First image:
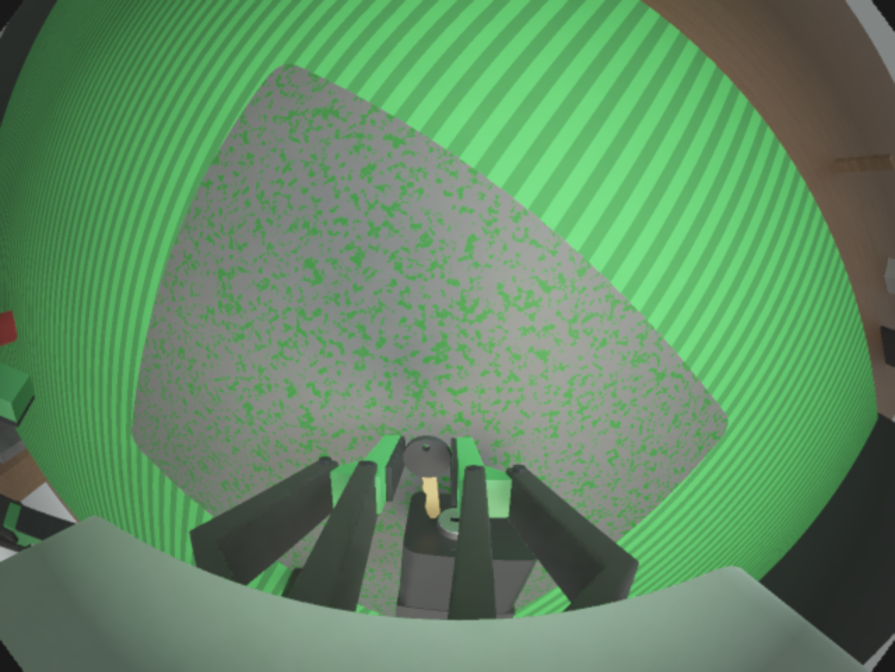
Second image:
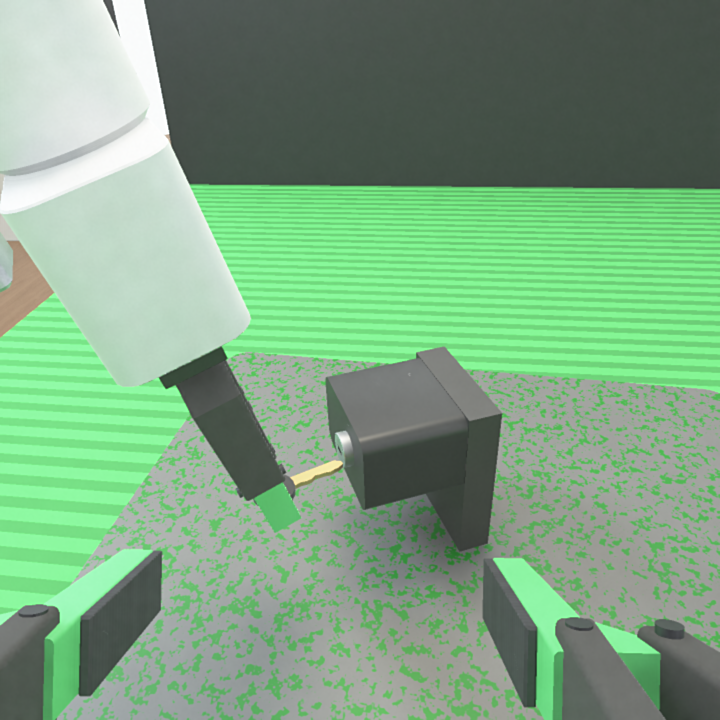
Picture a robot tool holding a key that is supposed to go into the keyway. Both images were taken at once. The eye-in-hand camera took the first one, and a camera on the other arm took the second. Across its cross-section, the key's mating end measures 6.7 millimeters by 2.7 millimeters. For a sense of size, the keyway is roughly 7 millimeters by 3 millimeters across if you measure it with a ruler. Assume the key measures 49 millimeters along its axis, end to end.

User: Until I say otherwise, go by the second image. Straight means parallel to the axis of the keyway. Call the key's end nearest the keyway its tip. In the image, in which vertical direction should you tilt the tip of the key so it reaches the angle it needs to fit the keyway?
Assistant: Down
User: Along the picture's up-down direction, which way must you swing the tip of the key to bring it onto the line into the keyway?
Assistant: Downward
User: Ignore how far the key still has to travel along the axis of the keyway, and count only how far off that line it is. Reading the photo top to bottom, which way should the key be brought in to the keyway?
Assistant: Toward the top
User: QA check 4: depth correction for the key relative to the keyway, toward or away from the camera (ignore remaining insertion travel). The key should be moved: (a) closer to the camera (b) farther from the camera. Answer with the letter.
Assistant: b
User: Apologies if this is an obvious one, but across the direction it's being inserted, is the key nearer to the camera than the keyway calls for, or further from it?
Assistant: nearer
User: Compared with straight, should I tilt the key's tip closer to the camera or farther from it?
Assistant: Closer to the camera.
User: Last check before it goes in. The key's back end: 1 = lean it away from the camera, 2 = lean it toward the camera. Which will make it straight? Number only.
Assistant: 1
